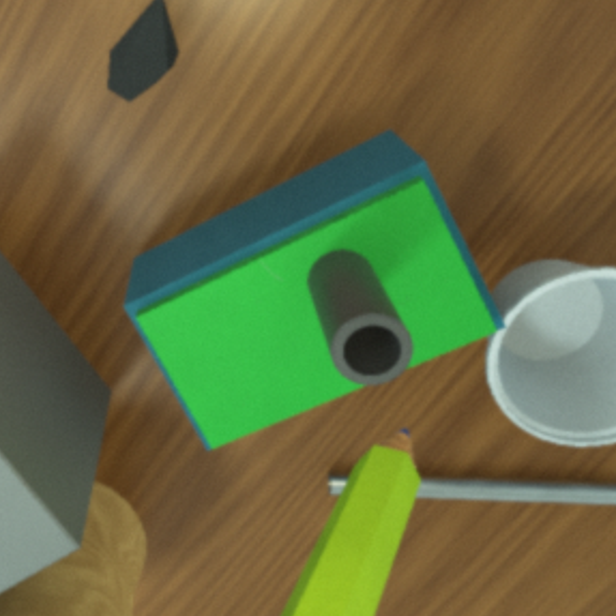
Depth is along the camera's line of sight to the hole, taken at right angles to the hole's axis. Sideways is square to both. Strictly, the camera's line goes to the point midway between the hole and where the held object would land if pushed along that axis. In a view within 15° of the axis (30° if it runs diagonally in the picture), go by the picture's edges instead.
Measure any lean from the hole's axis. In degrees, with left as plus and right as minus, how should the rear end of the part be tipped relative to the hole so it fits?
-18°
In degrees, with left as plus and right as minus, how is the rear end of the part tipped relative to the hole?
+18°
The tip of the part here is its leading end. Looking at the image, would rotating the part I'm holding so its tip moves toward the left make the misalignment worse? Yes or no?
No
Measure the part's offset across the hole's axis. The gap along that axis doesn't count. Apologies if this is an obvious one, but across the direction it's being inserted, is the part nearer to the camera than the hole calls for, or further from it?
further
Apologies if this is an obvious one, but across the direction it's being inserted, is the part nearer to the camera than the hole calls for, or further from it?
further
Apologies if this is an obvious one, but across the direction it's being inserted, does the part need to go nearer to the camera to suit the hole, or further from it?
nearer
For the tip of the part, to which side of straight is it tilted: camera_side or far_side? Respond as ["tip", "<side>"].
["tip", "far_side"]
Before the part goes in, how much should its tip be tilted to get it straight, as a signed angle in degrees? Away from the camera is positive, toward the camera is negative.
-10°
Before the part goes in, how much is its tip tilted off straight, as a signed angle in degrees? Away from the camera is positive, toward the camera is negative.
+10°
